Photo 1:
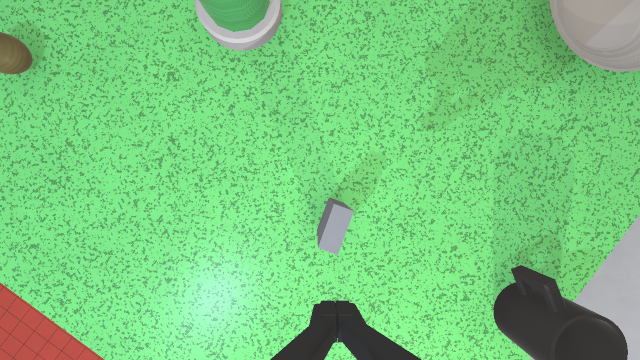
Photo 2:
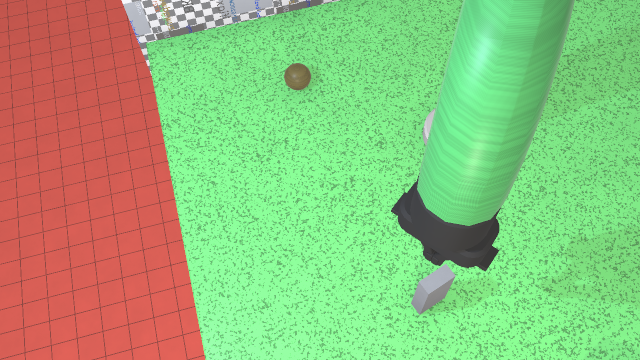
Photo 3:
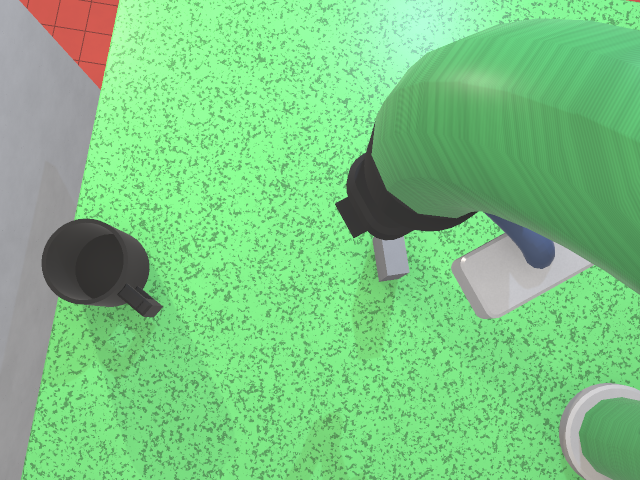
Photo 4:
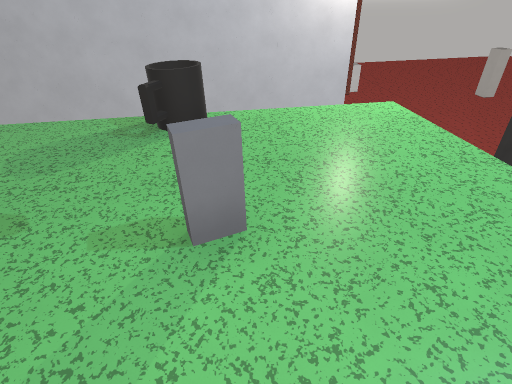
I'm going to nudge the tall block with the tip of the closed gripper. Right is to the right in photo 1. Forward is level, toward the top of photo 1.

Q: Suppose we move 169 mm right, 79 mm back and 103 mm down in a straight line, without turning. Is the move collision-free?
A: Yes
